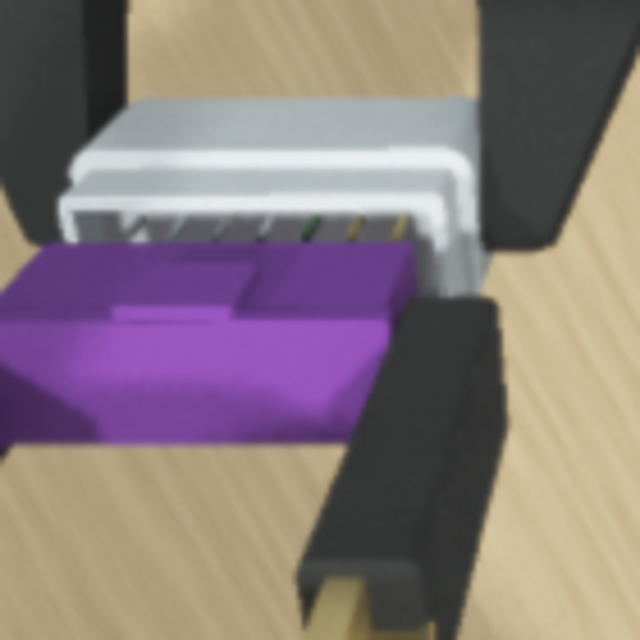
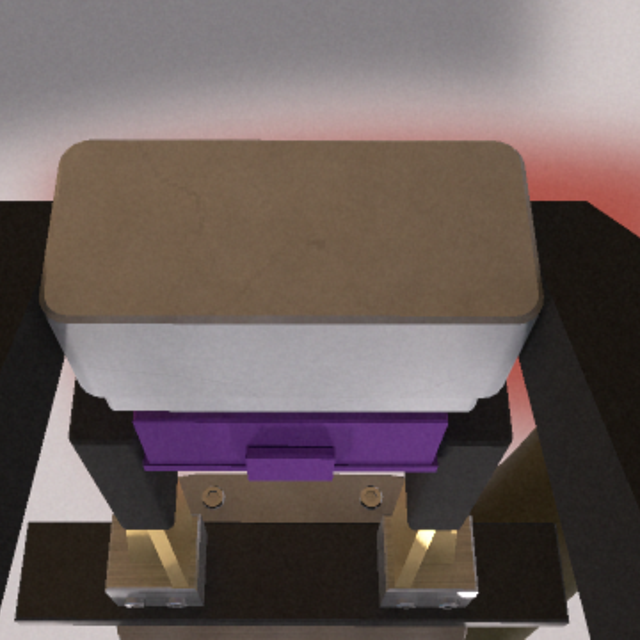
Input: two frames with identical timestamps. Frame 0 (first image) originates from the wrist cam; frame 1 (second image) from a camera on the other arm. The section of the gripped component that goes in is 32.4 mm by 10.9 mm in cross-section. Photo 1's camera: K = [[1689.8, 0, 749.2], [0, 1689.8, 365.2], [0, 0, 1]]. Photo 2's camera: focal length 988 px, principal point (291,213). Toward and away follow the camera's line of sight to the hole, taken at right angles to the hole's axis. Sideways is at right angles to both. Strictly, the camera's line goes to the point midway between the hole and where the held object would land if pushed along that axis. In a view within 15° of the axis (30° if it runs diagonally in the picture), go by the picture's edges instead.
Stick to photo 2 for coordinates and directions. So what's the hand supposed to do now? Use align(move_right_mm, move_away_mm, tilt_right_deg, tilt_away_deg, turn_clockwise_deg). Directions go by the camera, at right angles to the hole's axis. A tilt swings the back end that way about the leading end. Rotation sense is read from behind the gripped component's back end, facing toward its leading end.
align(0.1, 0.0, 0, 0, 0)

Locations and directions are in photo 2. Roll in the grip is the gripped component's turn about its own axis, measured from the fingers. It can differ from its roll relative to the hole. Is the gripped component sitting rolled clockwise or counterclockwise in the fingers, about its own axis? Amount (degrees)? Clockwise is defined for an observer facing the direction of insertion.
0 degrees

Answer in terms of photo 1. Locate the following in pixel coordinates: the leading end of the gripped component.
(238,297)

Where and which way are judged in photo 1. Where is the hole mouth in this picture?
(259,266)

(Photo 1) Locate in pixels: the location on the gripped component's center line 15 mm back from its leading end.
(189,375)

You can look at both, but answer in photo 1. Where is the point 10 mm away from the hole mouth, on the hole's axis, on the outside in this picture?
(230,313)

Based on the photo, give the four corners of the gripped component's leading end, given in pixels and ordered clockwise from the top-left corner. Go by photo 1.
(45,242), (413,239), (425,350), (69,352)

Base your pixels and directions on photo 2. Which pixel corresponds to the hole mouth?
(291,346)

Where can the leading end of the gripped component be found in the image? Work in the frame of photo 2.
(290,371)

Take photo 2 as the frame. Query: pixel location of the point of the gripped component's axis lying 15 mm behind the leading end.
(290,419)

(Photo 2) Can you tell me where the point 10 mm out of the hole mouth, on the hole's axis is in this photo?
(291,383)

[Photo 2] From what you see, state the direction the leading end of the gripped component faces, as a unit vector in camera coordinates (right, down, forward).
[0.00, -0.51, -0.86]

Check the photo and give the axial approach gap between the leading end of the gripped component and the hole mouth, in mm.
6.7 mm

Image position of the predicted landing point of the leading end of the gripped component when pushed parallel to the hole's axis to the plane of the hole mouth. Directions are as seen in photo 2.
(290,346)

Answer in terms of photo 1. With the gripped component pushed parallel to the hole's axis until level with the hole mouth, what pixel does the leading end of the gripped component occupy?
(257,266)
